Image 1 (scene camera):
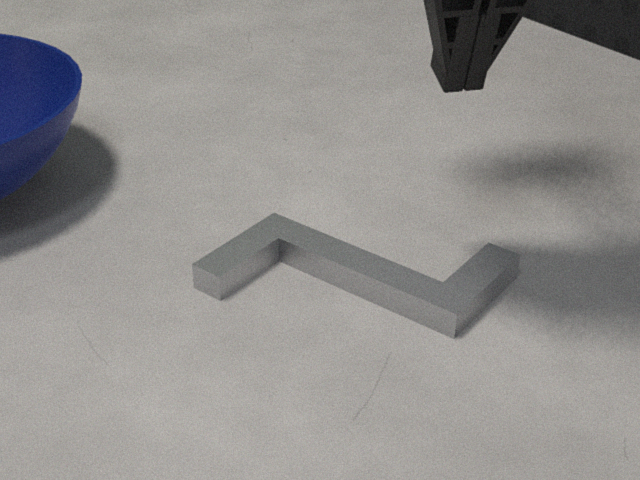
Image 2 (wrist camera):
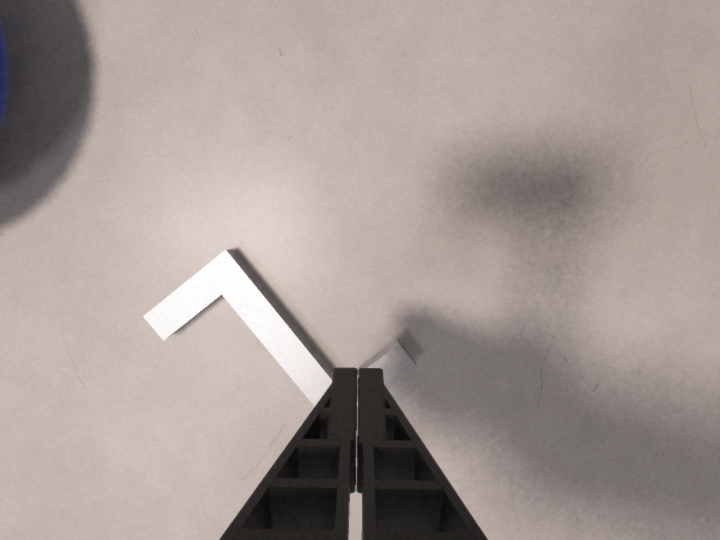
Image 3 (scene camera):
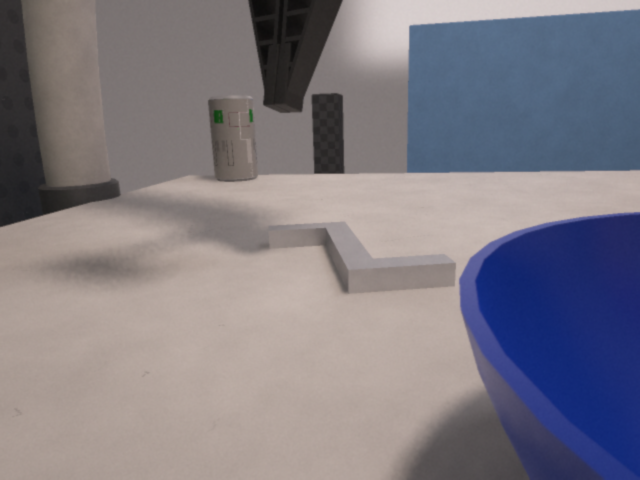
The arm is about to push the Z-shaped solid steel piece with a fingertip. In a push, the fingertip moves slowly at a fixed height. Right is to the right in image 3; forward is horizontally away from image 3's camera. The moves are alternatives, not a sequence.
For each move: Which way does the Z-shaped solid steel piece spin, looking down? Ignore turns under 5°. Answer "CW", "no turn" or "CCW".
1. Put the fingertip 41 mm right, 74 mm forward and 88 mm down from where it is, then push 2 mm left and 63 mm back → no turn
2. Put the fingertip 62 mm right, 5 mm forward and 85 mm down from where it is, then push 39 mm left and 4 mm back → CCW
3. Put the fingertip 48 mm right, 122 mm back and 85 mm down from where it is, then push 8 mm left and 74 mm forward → no turn
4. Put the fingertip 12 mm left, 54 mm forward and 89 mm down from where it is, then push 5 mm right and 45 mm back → CCW
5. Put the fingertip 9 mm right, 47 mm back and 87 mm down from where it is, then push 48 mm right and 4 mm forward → CCW
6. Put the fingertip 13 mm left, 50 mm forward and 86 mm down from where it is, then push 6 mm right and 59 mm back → CCW
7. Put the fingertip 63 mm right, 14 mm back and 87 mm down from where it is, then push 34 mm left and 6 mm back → no turn
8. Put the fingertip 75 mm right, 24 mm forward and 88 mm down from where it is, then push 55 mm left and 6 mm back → CCW
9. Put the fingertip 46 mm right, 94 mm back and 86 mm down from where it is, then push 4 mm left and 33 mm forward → no turn
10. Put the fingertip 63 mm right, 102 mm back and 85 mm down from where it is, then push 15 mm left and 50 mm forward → no turn
